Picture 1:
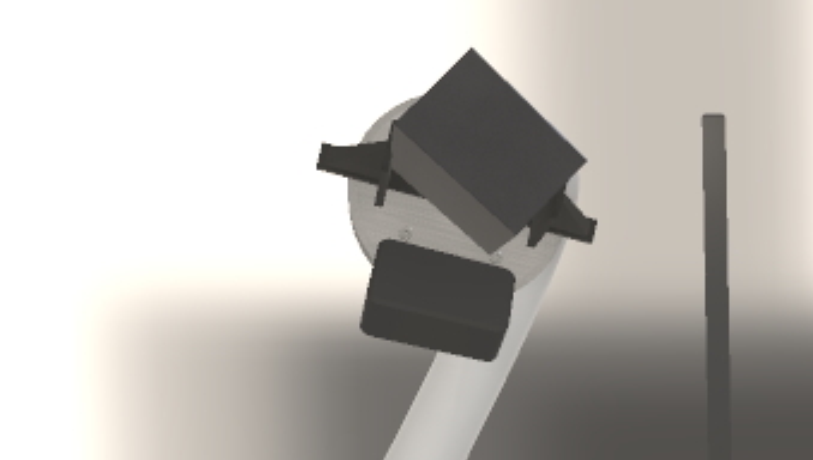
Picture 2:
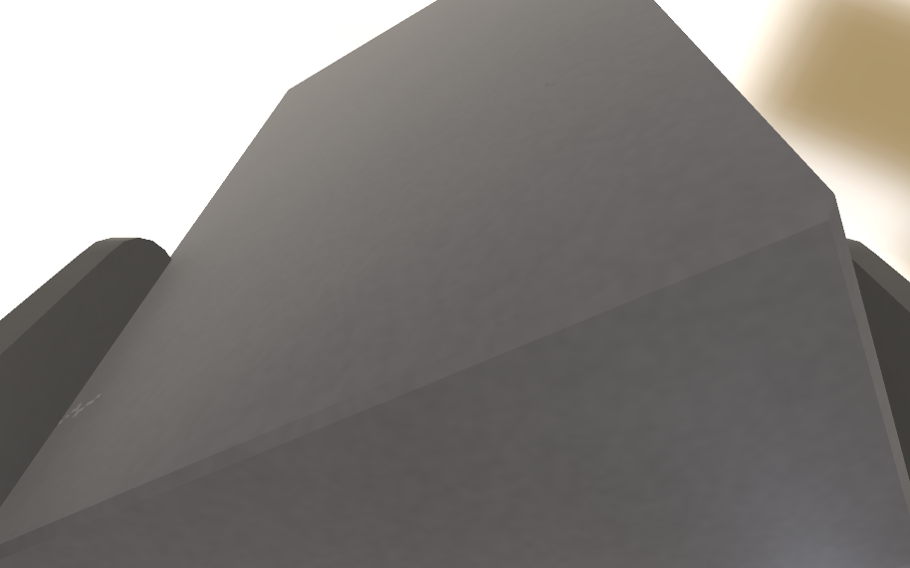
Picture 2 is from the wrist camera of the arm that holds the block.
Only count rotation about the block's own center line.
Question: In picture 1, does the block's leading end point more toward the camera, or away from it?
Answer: toward

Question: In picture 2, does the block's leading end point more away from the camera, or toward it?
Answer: away

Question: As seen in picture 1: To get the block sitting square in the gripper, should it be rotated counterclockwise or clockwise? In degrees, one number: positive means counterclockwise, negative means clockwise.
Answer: 29
